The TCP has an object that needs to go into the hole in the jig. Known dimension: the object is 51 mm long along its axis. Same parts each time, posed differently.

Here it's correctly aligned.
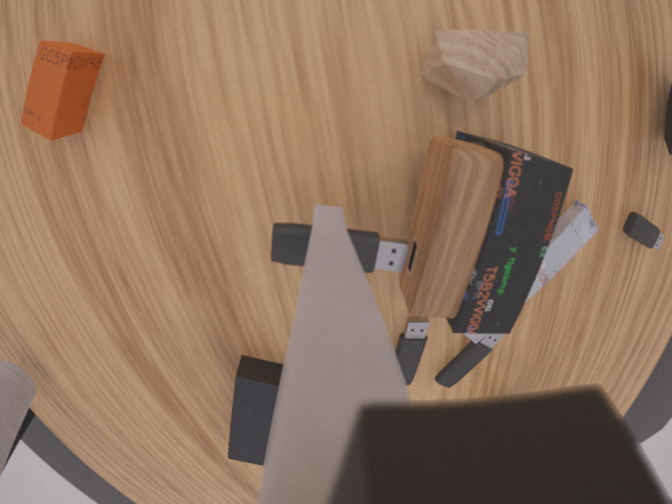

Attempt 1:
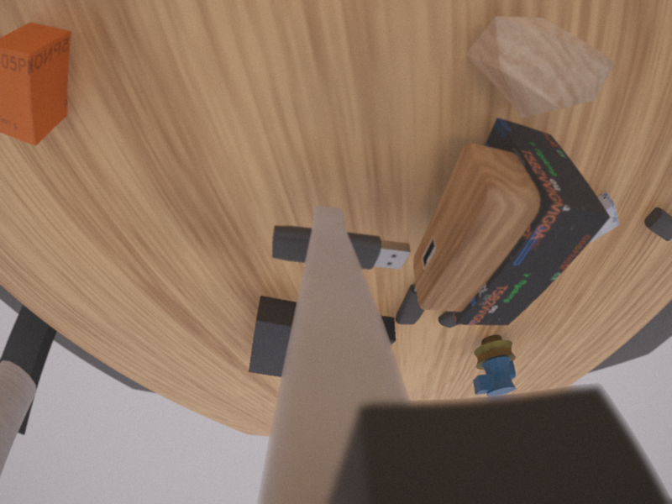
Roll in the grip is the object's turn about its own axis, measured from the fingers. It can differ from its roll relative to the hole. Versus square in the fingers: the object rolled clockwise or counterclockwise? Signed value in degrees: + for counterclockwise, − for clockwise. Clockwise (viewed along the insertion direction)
-28
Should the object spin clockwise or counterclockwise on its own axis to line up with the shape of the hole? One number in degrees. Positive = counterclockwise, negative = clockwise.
4
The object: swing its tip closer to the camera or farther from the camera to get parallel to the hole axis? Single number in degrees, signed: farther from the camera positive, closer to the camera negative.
-3
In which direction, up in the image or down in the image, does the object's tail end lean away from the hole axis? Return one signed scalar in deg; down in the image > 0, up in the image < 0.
-1
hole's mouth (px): (428, 253)
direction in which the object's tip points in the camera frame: [0.99, 0.11, 0.13]
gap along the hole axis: 8.8 mm

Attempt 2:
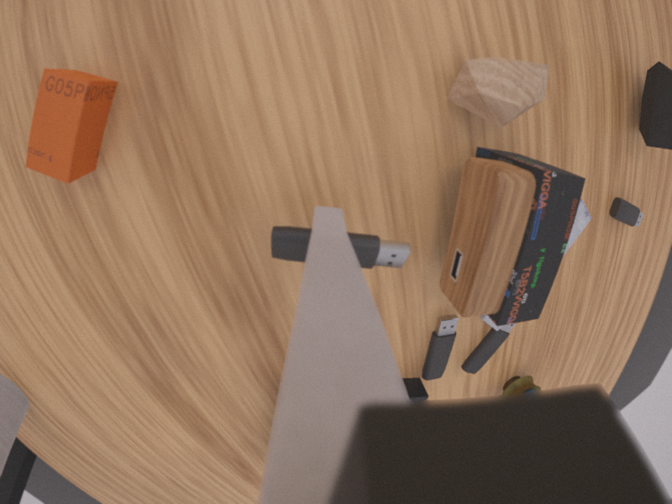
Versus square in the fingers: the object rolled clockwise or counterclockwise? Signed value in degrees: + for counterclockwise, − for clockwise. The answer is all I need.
-30
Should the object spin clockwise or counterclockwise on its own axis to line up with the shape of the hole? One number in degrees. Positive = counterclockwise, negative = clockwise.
31
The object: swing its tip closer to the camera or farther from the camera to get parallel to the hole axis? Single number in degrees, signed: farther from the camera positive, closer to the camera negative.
6
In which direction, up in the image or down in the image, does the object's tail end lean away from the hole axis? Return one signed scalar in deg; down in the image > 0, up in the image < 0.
-7
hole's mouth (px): (456, 265)
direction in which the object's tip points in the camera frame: [0.99, 0.10, 0.08]
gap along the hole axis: 27.5 mm

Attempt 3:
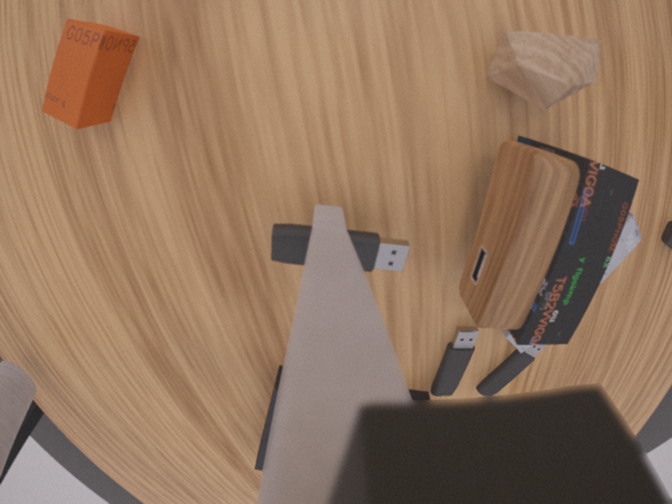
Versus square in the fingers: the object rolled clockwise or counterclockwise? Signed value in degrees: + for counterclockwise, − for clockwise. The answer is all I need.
-10
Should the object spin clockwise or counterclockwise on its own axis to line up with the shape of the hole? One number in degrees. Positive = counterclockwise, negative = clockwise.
10
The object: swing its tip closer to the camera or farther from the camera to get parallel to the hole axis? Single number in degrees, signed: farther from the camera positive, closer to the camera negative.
-2
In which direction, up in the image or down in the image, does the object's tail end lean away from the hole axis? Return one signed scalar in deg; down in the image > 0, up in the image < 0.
1
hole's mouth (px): (479, 265)
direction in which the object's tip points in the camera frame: [0.99, 0.10, 0.08]
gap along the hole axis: 25.8 mm
